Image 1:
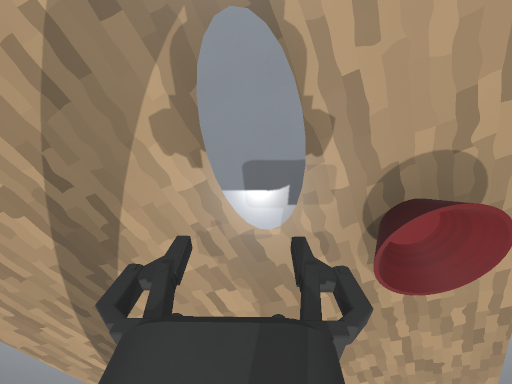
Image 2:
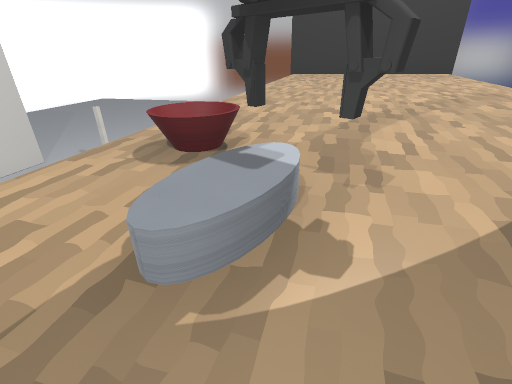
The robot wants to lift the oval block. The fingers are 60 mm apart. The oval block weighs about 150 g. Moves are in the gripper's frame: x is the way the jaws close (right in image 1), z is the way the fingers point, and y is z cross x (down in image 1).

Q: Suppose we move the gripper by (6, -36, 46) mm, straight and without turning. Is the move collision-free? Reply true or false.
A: false

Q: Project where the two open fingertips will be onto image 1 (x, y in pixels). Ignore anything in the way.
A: (209, 156) and (295, 157)

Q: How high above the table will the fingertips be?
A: 8 mm
